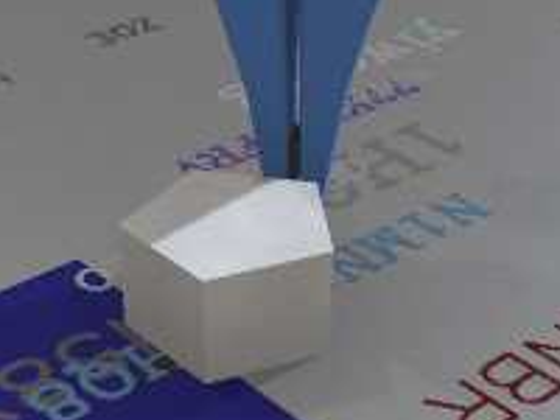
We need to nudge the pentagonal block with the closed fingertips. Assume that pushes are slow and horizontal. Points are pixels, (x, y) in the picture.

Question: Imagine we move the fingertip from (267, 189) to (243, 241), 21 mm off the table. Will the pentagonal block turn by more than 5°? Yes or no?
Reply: No
